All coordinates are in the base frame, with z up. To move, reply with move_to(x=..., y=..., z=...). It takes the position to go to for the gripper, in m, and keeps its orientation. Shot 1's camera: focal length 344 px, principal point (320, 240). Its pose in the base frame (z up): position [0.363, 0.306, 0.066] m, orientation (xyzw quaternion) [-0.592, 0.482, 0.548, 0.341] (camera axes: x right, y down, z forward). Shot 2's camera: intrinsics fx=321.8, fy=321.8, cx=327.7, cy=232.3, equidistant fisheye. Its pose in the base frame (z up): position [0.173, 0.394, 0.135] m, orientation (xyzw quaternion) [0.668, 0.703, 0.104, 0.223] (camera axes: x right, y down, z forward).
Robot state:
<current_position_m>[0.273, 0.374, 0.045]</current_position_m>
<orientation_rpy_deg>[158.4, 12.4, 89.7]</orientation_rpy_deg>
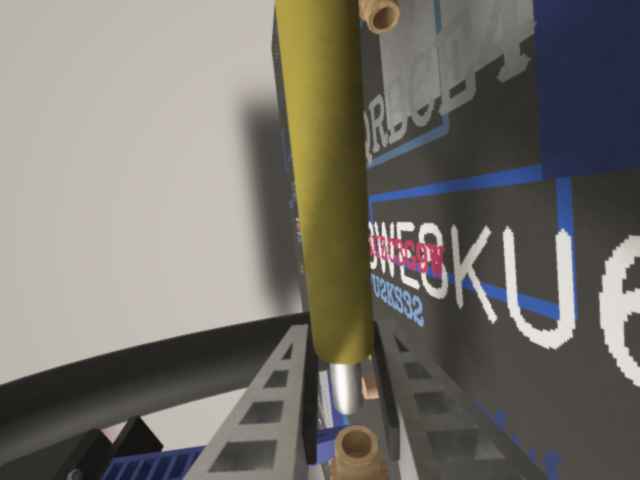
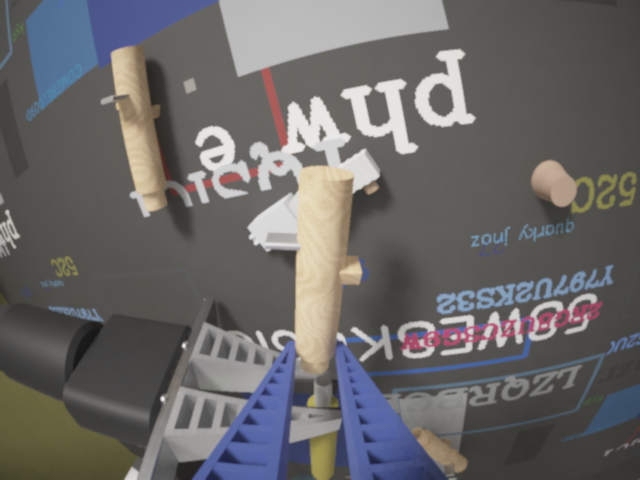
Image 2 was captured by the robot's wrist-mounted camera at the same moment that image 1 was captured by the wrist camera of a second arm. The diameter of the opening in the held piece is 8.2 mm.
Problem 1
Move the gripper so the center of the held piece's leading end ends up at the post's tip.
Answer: move_to(x=0.283, y=0.378, z=0.046)

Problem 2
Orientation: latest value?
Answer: [158.4, 12.4, 89.7]
